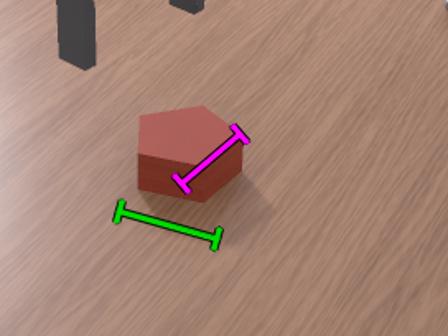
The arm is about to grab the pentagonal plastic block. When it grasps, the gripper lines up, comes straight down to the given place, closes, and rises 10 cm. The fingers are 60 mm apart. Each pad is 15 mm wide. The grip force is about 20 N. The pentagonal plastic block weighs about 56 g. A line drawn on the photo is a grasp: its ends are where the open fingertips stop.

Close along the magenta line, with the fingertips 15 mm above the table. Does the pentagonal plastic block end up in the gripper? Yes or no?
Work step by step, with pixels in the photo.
Open fingertips: [181, 183] and [239, 134]
Way in: clear.
The fingers overlap it by 9 mm from their tips.
Width at the pads: 48 mm
Once gripped, the pads press on it about 20° from head-on.
Weight: about 56 g
Center of mass: [185, 152], 17 mm horizontally from the middle of where it's gripped
The pads can hold that.
Answer: Yes
